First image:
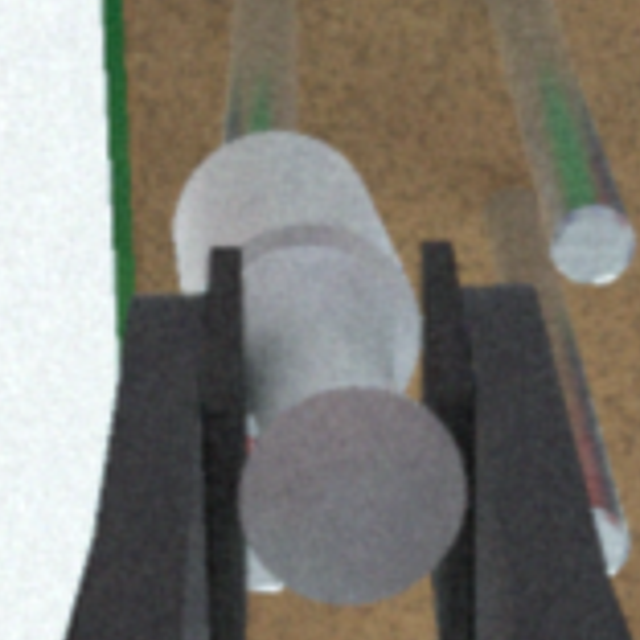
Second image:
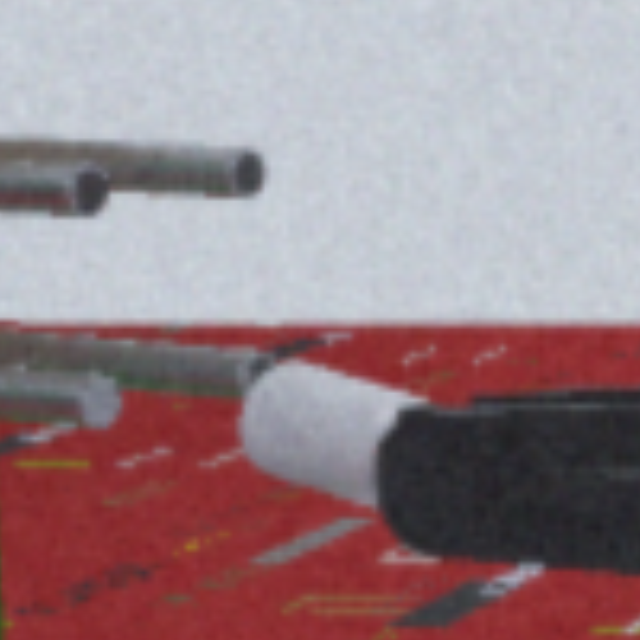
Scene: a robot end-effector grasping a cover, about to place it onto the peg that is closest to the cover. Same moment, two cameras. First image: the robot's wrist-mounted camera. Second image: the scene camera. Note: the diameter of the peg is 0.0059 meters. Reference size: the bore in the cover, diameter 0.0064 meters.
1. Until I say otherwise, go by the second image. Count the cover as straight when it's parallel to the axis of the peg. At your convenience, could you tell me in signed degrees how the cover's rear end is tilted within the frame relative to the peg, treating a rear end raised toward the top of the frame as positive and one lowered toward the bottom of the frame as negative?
-8°
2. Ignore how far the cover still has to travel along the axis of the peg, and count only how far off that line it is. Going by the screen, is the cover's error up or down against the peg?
The error is down on the screen.
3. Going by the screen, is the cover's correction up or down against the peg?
The correction is up on the screen.
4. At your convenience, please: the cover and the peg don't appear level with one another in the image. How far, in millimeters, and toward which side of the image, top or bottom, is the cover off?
Toward the bottom, 5 mm
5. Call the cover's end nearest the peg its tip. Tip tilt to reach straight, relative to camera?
4° toward the camera.
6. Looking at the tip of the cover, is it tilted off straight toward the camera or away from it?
Away
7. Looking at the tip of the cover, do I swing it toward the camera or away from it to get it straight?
Toward
